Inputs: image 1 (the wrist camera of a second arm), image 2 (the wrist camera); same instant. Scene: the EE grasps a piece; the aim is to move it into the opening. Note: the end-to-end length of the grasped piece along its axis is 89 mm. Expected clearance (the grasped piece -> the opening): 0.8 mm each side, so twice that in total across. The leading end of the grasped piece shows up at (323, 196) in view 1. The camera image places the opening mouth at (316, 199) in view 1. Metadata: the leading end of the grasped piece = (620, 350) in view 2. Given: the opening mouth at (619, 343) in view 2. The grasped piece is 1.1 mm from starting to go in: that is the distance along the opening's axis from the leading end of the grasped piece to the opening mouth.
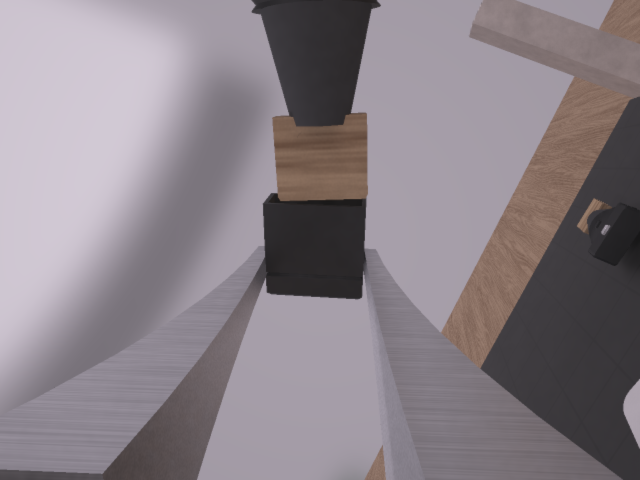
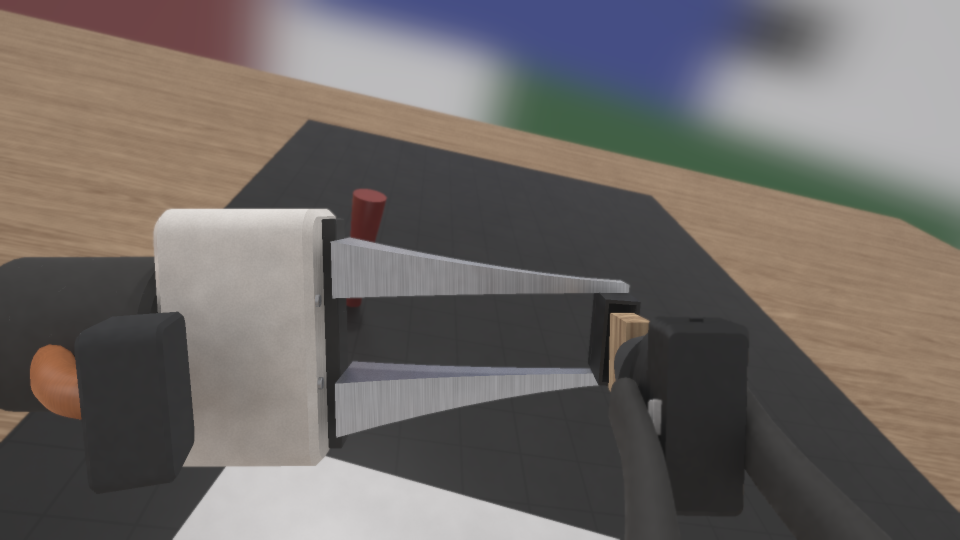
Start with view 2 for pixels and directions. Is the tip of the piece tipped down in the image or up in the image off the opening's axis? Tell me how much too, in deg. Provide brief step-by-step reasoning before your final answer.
Tip at (620, 350)
50 mm back along its center line: (657, 382)
If it were straight, that would be at (650, 389)
The difference has a component of 7.8 px up in the image
At about 3.17 px/mm, that's 7.8 / 3.17 = 2.5 mm
Its tail end leans asin(2.5 / 50) = 3° that way, so its tip points down in the image
Answer: down, 3°

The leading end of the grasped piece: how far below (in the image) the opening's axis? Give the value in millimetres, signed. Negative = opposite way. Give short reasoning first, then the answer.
Tip at (620, 350), opening at (619, 343)
Gap along the axis ≈ 1.1 mm
Pushed straight in, it lands at (620, 350)
Its miss has a component of 6.1 px down in the image
Scale that way ≈ 2.47 px/mm
Offset = 6.1 / 2.47 = 2.5 mm
Answer: 2.5

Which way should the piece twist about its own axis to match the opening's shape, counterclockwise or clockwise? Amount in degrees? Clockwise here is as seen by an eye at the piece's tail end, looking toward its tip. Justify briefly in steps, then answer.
Across its tip, its midline runs from (619, 386) to (621, 314)
Matched to the opening, that would run from (617, 386) to (623, 314)
So it's rolled about 3° counterclockwise
Answer: clockwise, 3°

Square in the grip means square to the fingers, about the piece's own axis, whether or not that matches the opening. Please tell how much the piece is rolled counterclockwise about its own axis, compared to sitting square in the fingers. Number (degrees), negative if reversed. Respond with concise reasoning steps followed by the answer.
Across its tip, its midline runs from (619, 386) to (621, 314)
Square in the fingers, that would run from (619, 386) to (621, 314)
So it's rolled about 0°
Answer: 0

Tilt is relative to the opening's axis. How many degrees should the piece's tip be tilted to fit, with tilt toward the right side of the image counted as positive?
3°

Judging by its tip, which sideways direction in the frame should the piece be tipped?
Right

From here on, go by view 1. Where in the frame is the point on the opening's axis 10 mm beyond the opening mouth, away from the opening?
(316, 171)

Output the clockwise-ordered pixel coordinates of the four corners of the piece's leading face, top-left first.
(283, 195), (364, 192), (365, 198), (280, 200)

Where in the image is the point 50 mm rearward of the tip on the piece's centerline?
(317, 40)

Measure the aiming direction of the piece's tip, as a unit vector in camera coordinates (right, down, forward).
[0.04, 0.95, 0.32]

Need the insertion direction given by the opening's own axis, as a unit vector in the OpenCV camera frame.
[-0.01, 0.93, 0.36]

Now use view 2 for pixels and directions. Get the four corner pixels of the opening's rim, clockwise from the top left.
(609, 303), (636, 305), (629, 384), (602, 381)

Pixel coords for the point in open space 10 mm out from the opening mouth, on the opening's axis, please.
(624, 349)

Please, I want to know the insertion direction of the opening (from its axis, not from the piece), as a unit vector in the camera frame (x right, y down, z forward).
[0.07, -0.10, 0.99]

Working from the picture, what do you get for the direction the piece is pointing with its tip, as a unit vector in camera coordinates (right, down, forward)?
[0.02, -0.05, 1.00]

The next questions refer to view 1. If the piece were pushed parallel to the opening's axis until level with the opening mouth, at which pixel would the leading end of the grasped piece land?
(323, 199)

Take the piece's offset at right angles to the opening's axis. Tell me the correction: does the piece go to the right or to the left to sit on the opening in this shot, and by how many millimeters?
To the left, 2.5 millimeters
